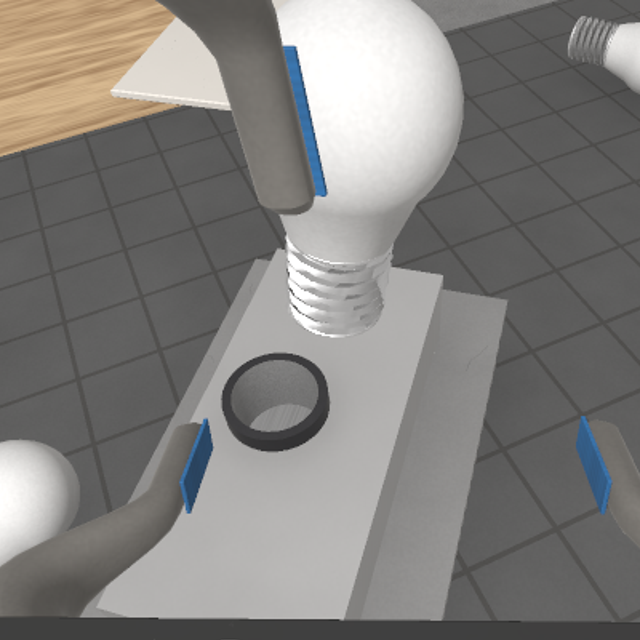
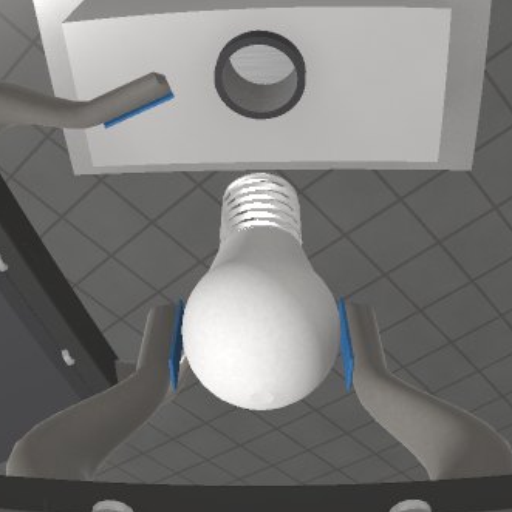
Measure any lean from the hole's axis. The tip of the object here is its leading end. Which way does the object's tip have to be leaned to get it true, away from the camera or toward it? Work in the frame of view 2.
Away
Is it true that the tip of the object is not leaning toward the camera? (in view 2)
No
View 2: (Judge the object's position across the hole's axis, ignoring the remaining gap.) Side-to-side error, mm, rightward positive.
3.5 mm
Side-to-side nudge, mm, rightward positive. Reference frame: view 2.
-3.5 mm
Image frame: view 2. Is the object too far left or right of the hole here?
right
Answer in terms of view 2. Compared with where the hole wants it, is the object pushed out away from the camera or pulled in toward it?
Pushed out
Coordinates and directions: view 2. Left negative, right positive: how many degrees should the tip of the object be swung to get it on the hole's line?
5°
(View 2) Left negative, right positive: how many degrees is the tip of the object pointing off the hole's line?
-5°
